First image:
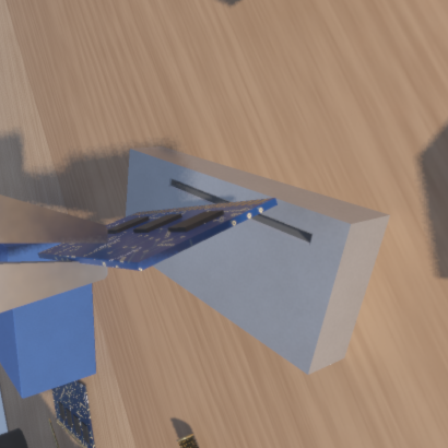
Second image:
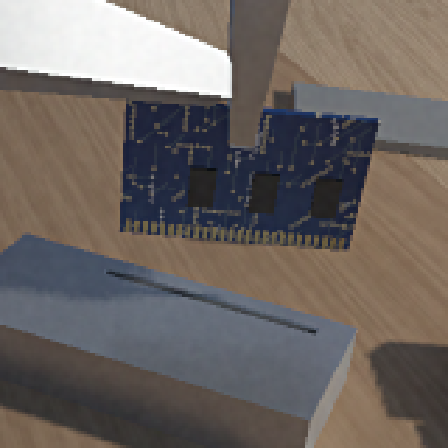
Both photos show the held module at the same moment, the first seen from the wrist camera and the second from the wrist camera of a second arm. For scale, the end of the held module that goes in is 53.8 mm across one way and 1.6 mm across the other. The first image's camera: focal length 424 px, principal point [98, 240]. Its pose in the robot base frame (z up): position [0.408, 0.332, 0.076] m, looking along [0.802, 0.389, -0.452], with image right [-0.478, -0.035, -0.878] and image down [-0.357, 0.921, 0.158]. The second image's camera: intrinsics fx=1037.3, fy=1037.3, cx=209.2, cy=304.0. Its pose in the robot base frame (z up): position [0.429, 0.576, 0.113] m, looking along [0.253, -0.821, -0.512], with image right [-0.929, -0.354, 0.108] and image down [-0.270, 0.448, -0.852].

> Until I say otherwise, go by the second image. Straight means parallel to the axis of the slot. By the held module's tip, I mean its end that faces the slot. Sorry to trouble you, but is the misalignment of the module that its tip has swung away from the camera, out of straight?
Yes

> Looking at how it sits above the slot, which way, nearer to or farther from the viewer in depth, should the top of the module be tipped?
Away from the viewer

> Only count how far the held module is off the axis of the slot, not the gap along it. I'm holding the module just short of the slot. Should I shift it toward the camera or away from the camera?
I should shift it toward the camera.

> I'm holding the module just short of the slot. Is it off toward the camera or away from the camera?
It's off away from the camera.

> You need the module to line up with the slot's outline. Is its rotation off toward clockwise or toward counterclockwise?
It's off toward counterclockwise.

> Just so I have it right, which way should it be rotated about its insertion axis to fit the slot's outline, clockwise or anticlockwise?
Clockwise
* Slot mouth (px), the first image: [227, 205]
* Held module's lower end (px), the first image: [193, 209]
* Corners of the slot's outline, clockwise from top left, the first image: [170, 179], [310, 234], [308, 242], [170, 185]
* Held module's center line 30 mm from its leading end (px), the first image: [98, 250]
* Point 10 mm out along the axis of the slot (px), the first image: [201, 209]
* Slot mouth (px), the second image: [208, 300]
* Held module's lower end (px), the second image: [234, 240]
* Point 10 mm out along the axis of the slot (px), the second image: [213, 264]
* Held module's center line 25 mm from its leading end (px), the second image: [247, 151]
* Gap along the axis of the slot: 0.0164 m
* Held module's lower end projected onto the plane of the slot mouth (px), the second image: [226, 300]
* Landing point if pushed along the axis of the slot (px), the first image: [238, 201]
